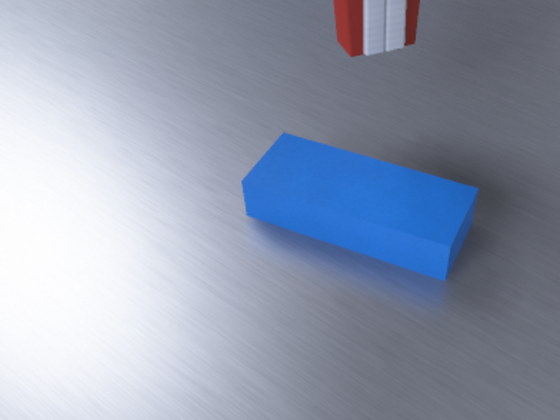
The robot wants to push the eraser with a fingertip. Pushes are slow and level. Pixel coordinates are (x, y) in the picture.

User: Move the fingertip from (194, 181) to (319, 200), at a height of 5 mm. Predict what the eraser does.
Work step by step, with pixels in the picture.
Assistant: In the picture, it goes mostly right.
The center of mass is at (359, 202).
The push's line passes through the center of mass.
Pushing right, through the center of mass, slides it with almost no turn.
Answer: It slides along with almost no turn.
